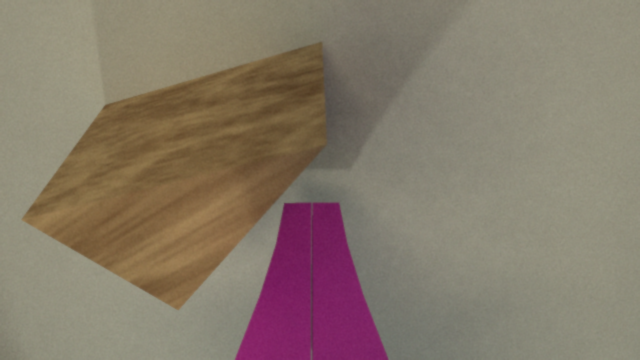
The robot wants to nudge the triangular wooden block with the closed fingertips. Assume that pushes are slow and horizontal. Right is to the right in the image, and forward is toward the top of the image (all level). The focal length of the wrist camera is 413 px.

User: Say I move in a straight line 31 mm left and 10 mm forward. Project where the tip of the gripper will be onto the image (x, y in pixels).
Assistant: (169, 196)

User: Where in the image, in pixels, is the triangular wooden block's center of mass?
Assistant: (192, 168)

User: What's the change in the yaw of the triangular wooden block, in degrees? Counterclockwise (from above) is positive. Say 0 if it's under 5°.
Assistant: -48

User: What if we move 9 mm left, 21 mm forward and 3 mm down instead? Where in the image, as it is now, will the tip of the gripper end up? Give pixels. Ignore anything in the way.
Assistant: (267, 146)

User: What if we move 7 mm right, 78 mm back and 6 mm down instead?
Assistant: (332, 359)

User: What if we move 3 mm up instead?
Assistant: (311, 234)

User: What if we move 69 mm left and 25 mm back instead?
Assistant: (57, 292)
